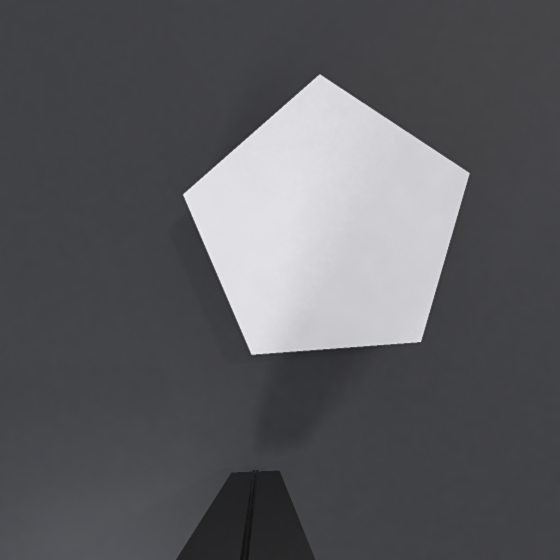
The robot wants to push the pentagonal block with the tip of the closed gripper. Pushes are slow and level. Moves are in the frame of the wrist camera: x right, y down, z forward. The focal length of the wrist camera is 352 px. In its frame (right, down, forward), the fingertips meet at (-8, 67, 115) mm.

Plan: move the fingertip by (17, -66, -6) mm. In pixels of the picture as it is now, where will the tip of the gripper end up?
(311, 283)

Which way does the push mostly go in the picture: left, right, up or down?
up

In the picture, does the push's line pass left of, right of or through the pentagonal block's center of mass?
Through it

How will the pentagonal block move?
It slides along with almost no turn.

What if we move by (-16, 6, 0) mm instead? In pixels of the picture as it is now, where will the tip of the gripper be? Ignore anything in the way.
(206, 504)

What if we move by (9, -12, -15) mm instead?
(284, 475)
